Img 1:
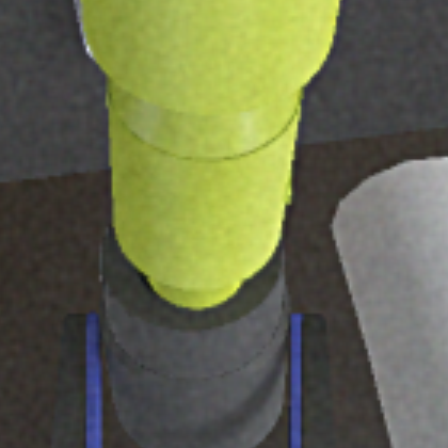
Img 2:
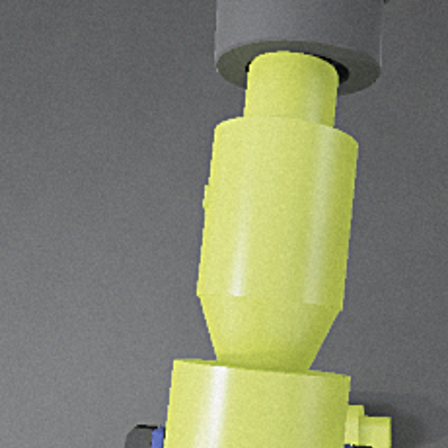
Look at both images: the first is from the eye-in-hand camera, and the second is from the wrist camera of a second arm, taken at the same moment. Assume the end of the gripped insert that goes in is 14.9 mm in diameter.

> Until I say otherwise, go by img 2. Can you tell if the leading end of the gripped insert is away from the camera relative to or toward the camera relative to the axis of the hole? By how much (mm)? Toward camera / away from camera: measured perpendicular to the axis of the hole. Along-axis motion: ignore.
3.0 mm toward

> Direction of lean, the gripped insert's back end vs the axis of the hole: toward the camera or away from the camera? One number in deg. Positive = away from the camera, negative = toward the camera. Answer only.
-2

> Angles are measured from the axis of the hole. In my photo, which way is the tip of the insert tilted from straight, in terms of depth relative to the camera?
Away from the camera

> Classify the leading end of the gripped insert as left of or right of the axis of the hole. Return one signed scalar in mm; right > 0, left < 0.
-0.6

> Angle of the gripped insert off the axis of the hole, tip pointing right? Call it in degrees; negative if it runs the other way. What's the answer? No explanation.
3

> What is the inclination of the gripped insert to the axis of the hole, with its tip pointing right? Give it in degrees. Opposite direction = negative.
3
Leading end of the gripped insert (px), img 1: (195, 268)
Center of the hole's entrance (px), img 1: (191, 255)
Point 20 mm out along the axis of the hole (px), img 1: (187, 167)
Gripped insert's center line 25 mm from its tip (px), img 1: (200, 160)
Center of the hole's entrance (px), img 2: (297, 72)
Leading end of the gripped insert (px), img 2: (294, 69)
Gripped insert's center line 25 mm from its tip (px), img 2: (278, 217)
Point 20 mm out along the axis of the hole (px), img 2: (292, 188)
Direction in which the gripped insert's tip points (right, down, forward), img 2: [0.10, -0.99, 0.08]
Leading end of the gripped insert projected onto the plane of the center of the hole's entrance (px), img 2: (294, 66)
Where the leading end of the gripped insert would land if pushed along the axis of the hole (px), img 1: (195, 271)

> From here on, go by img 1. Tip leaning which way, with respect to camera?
Away from the camera.

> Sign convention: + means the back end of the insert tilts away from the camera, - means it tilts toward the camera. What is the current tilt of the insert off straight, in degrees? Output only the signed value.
-2
